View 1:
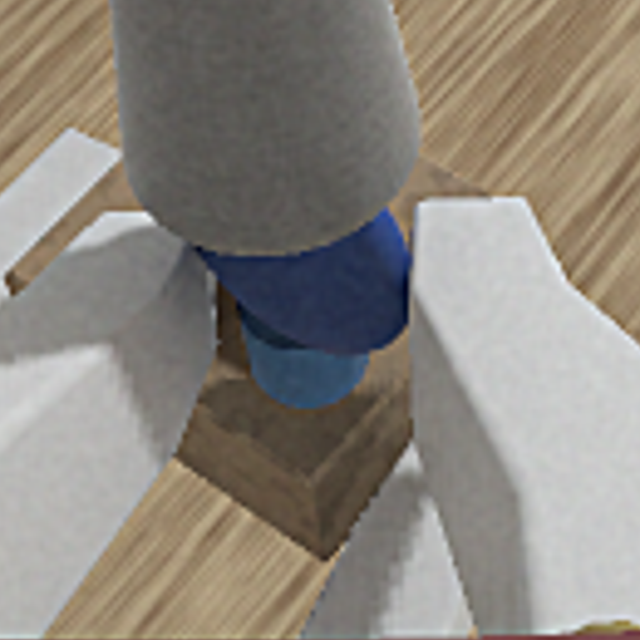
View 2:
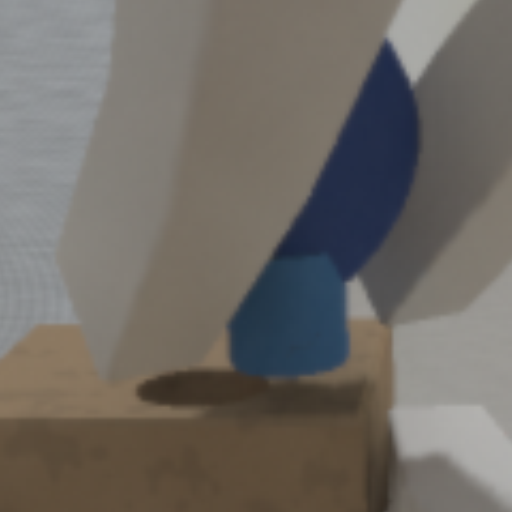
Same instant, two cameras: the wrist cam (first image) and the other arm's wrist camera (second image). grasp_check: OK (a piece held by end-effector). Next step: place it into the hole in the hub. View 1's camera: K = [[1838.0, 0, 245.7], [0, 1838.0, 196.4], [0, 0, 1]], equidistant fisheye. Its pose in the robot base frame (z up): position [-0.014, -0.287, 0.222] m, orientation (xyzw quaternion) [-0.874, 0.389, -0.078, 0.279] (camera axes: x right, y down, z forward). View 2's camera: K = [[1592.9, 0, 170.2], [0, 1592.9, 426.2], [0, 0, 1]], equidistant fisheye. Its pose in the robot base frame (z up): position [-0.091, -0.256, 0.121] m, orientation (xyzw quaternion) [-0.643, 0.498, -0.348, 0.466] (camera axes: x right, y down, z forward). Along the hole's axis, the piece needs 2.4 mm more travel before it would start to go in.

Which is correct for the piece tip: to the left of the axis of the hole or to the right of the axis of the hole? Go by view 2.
right
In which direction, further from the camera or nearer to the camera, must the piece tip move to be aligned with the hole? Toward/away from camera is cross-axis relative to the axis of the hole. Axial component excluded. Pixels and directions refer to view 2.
further
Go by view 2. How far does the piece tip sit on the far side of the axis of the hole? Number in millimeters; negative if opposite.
-2.0
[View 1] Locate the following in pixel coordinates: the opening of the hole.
(248,323)
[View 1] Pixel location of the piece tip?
(309,359)
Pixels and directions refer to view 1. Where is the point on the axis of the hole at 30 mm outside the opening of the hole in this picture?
(202,115)
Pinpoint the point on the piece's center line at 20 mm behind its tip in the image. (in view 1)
(287,226)
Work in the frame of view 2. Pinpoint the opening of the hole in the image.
(202,386)
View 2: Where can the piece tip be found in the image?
(289,361)
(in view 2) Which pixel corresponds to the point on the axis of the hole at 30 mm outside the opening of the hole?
(177,41)
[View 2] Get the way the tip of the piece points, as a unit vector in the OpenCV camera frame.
[0.07, 0.95, 0.30]
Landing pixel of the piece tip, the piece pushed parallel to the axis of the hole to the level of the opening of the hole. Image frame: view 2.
(291,388)
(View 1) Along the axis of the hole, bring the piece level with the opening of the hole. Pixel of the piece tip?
(312,372)
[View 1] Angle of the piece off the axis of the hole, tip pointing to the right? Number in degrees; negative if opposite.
0
